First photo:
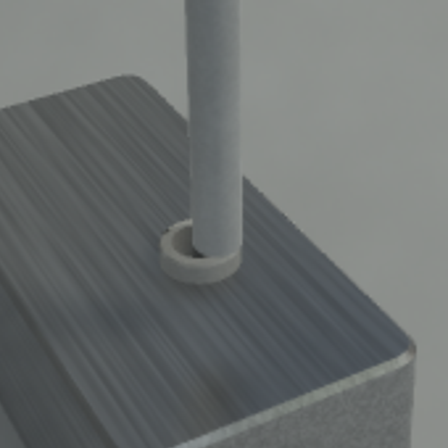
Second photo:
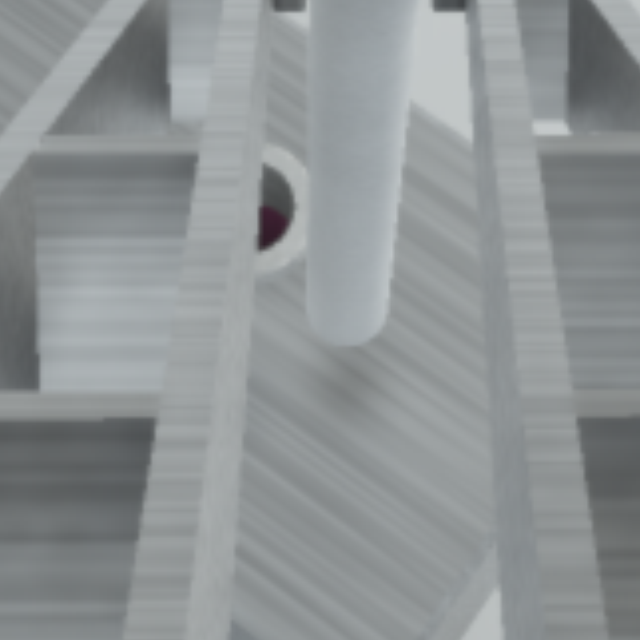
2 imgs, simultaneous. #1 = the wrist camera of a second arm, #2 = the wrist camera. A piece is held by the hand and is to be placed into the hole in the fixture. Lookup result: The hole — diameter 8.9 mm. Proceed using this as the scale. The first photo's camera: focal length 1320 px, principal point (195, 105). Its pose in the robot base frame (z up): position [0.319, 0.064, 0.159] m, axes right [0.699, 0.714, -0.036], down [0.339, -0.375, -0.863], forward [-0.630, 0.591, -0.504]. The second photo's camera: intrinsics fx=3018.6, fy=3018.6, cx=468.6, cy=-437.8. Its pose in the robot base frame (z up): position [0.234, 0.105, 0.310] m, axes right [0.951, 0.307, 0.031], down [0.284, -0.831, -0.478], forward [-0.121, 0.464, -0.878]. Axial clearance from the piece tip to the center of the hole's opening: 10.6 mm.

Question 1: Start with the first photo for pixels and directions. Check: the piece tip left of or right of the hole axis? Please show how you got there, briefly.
Tip at (217, 241), hole at (199, 240)
Gap along the axis ≈ 10.6 mm
Pushed straight in, it lands at (219, 300)
Its miss has a component of 17.4 px right
Scale that way ≈ 6.65 px/mm
Offset = 17.4 / 6.65 = 2.6 mm
=> Right

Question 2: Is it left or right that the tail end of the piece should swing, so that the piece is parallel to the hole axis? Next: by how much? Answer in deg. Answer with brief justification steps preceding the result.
Tip at (217, 241)
30 mm back along its center line: (213, 56)
If it were straight, that would be at (211, 54)
The difference has a component of 2.5 px right
At about 7.71 px/mm, that's 2.5 / 7.71 = 0.3 mm
Its tail end leans asin(0.3 / 30) = 1° that way, so its tip points left
=> 1° left

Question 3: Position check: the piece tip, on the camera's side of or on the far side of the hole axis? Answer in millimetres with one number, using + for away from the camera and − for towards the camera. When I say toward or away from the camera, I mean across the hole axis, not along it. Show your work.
The first photo: tip at (217, 241), hole at (199, 240)
The second photo: tip at (346, 306), hole at (247, 207)
Let g be the gap along the axis, d the offset away from the first photo's camera, and s the offset to the right in the first photo
s ≈ 2.6 mm
In the first photo it looks -0.2 mm out along the axis: 0.81 g + 0.59 d = -0.2
In the second photo it looks -9.5 mm out along the axis: 0.29 g + 0.9 d + 0.33 s = -9.5
Solving: g = 10.6 mm, d = -14.9 mm
=> -14.9
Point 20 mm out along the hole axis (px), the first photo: (195, 130)
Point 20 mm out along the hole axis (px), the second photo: (239, 139)
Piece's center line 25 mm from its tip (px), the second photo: (351, 227)
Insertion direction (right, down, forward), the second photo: [-0.03, 0.48, 0.88]
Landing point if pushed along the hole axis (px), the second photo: (347, 336)
